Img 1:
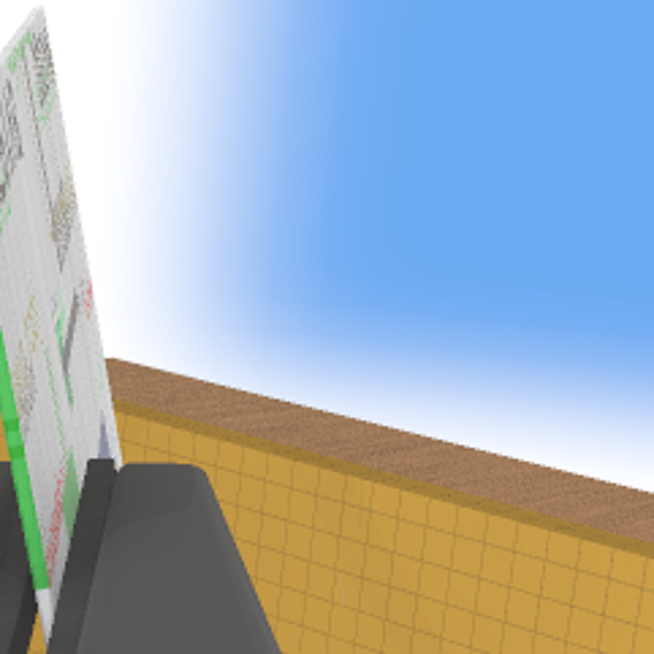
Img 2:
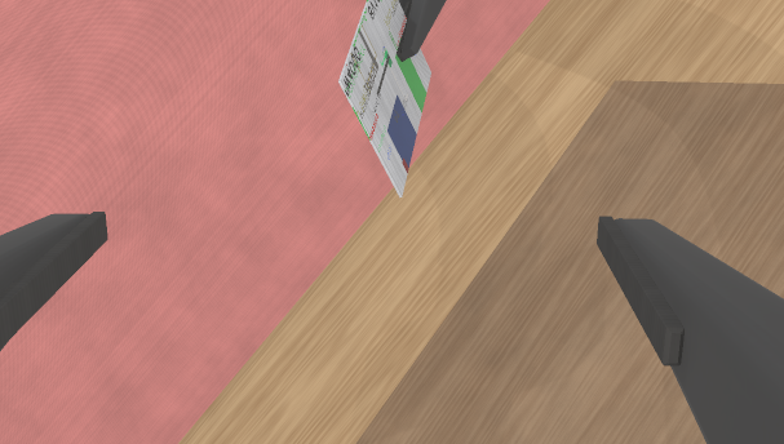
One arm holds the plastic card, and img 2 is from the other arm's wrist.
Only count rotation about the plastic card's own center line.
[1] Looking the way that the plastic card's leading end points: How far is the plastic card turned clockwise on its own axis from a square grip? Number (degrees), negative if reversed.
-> -9
